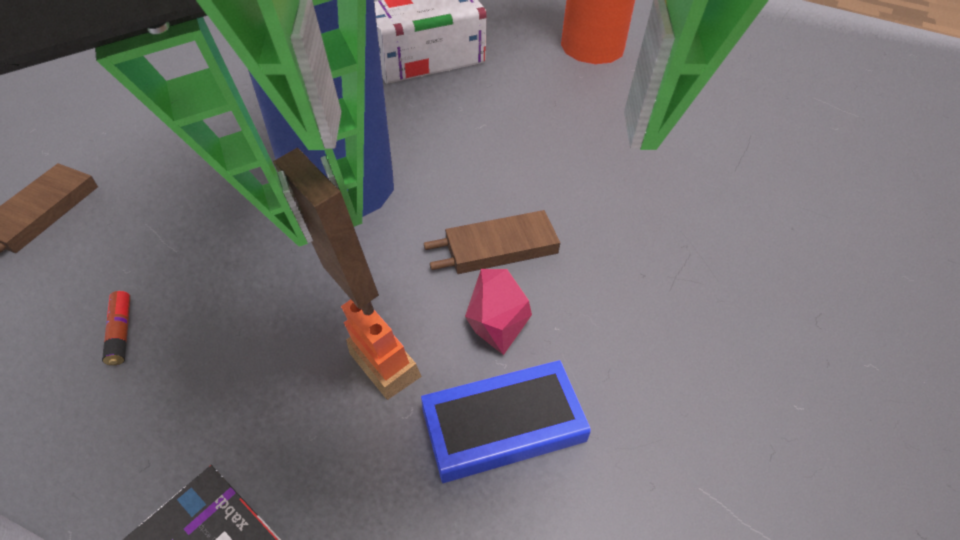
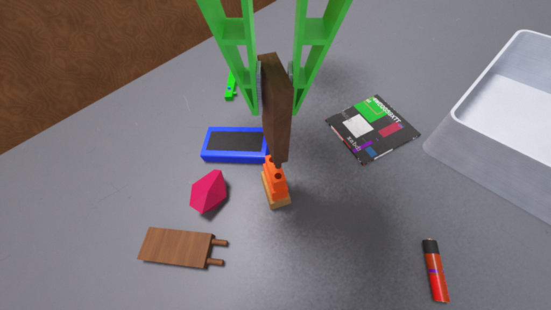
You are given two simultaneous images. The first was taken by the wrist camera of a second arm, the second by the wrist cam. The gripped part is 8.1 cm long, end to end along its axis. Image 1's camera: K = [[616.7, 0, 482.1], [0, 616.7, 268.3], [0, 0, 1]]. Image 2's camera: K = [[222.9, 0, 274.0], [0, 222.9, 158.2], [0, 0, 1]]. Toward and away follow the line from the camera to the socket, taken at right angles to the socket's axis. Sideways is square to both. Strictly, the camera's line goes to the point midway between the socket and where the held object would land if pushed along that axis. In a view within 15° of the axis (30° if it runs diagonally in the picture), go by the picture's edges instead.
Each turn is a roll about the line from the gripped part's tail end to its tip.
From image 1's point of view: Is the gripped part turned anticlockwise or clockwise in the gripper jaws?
anticlockwise

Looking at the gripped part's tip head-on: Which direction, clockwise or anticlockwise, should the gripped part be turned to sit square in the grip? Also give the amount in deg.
17° anticlockwise

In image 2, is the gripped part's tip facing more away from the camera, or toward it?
away
